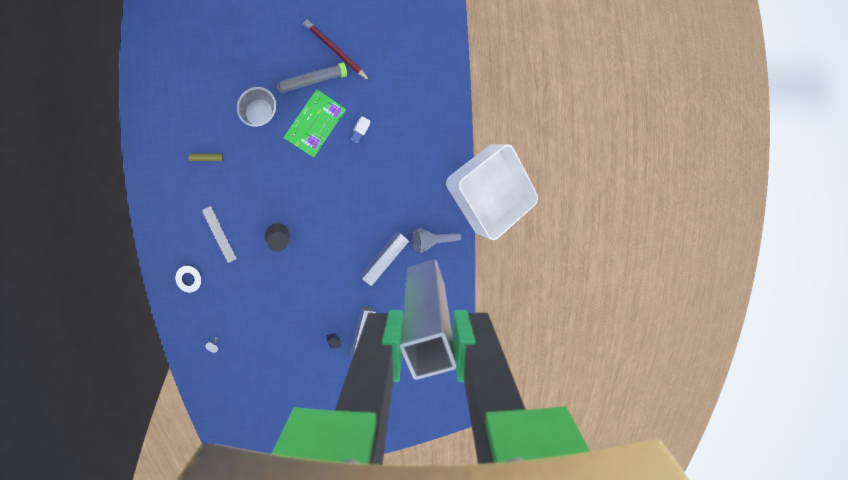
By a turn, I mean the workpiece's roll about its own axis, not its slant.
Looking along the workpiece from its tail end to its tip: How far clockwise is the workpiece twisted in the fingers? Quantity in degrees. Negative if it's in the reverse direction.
-18
